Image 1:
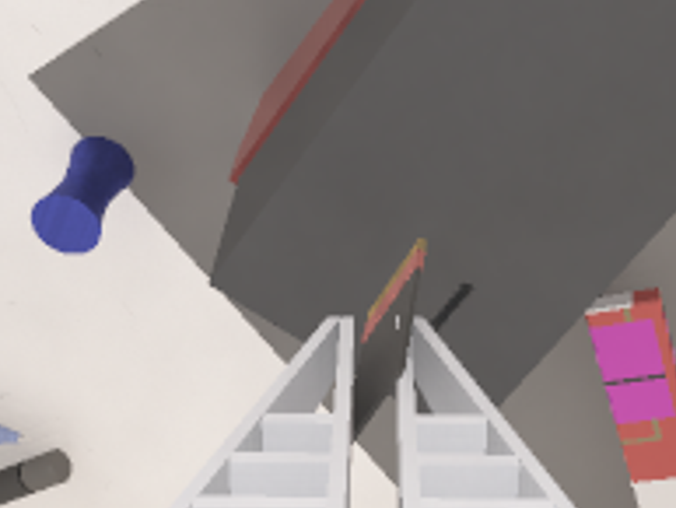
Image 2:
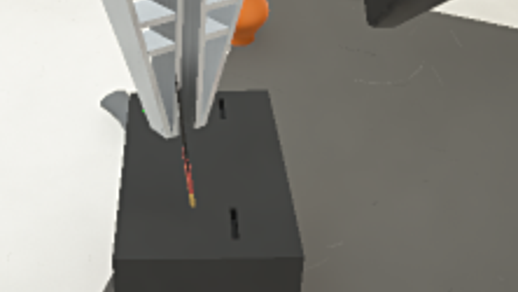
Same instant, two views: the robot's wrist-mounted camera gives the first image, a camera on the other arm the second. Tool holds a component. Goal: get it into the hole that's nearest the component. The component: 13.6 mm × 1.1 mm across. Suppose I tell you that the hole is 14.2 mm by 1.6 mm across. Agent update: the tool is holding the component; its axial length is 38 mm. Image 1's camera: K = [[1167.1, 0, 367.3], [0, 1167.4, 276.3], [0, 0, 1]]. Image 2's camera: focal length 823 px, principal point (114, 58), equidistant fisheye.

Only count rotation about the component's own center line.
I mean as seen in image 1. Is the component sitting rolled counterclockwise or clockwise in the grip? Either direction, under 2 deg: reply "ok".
clockwise
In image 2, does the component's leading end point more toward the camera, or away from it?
away
